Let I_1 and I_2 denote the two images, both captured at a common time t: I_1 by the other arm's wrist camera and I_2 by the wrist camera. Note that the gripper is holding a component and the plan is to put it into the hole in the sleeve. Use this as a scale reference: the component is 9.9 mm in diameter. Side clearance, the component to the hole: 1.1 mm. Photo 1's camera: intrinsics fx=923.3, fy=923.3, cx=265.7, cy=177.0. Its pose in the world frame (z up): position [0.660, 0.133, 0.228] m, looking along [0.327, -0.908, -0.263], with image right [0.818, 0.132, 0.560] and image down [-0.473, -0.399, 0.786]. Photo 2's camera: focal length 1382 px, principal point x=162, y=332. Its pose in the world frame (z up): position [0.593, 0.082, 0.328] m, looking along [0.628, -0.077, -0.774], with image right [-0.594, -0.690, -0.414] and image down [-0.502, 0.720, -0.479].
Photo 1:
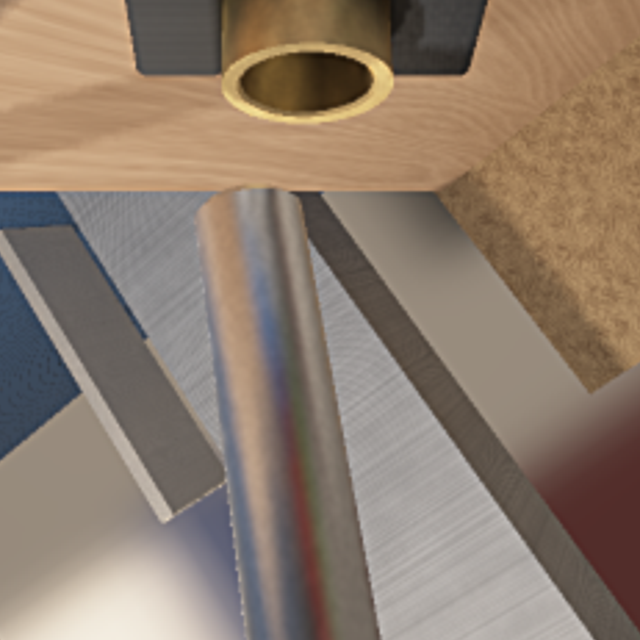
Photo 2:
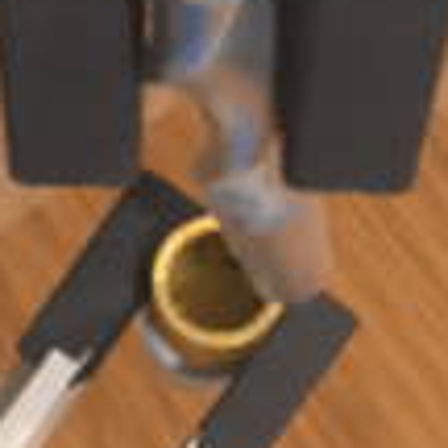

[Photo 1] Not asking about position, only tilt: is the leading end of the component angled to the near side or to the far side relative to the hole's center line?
far side
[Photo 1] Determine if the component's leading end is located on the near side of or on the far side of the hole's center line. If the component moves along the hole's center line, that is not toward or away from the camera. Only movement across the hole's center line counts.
far side
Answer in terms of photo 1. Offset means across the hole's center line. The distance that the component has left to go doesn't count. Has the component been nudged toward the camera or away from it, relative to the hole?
Away from it
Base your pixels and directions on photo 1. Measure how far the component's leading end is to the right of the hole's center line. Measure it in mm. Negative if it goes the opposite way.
-6
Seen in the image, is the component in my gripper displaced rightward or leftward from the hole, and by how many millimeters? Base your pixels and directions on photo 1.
Leftward, 6 mm
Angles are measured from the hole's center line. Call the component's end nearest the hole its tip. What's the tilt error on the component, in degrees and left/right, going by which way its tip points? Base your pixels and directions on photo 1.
8° left
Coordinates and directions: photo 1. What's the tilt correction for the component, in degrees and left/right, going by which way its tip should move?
8° right
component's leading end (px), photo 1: x=246, y=203
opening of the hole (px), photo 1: x=307, y=86
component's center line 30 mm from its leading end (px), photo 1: x=299, y=549
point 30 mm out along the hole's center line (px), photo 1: x=314, y=422
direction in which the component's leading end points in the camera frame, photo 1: [-0.15, -0.88, 0.45]
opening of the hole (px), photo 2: x=219, y=280
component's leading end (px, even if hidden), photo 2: x=287, y=263
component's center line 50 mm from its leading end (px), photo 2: x=241, y=134
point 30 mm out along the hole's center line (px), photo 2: x=235, y=226
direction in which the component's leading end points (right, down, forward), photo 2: [0.16, 0.15, 0.98]
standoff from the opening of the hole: 10 mm
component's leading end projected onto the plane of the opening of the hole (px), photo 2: x=279, y=278
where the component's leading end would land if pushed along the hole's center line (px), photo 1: x=246, y=108
